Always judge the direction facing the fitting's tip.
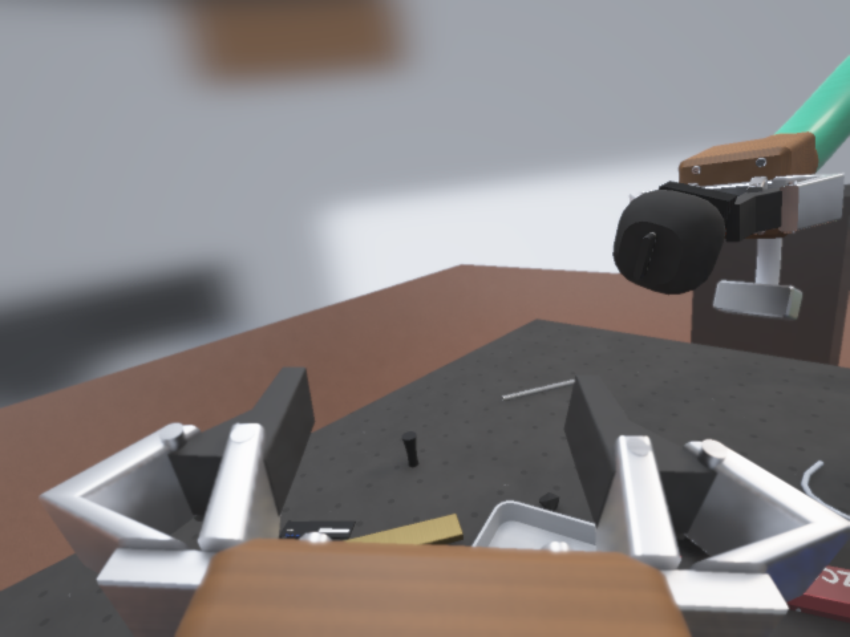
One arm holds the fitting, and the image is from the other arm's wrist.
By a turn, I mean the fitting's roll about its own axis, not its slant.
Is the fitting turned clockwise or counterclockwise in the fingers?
clockwise
